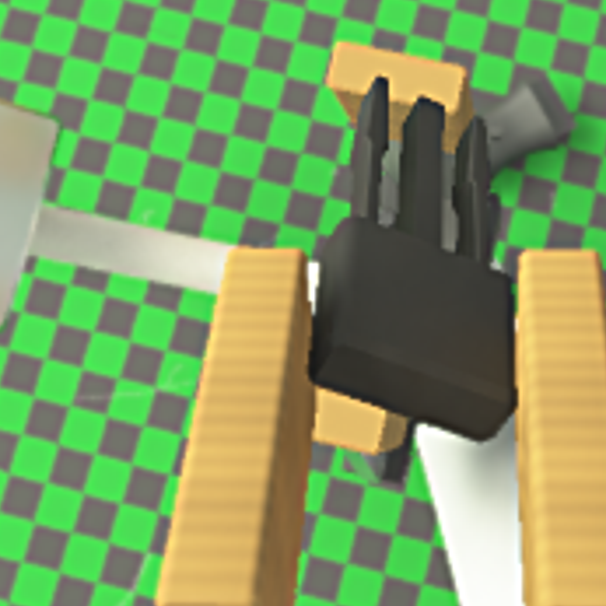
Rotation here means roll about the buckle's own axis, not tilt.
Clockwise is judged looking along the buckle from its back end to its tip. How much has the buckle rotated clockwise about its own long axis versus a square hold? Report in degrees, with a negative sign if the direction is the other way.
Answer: 26.5
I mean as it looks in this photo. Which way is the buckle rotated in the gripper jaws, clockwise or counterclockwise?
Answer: Clockwise
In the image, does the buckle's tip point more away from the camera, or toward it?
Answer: Away
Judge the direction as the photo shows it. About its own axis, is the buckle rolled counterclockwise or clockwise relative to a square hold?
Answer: Clockwise
